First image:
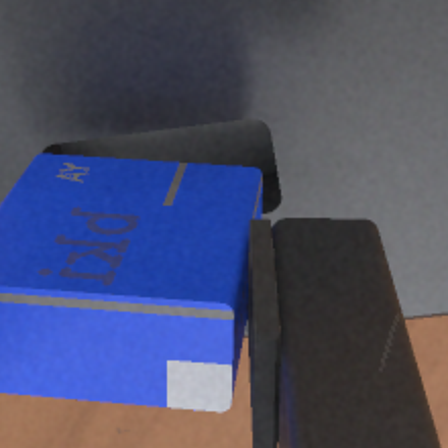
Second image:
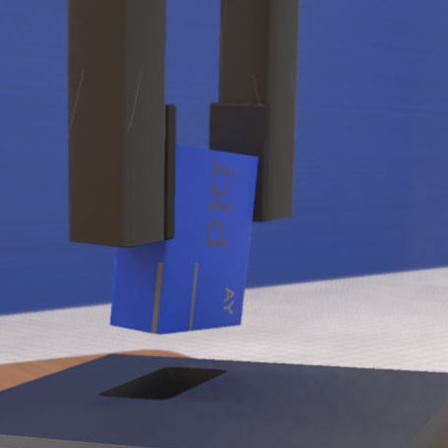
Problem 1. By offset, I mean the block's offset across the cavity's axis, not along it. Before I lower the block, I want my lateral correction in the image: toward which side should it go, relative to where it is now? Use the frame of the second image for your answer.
The left.

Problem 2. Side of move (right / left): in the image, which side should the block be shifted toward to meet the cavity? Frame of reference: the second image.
Left

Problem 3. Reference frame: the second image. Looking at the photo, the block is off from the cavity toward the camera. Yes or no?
Yes

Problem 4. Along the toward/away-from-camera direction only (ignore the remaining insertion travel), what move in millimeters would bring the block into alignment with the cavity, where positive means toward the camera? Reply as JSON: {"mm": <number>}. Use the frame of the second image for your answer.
{"mm": -0.9}

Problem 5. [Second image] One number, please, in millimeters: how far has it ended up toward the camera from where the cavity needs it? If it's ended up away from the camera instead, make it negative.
+0.9 mm

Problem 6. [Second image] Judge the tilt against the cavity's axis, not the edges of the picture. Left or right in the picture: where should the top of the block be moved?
Left

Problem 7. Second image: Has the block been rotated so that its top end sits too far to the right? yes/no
yes
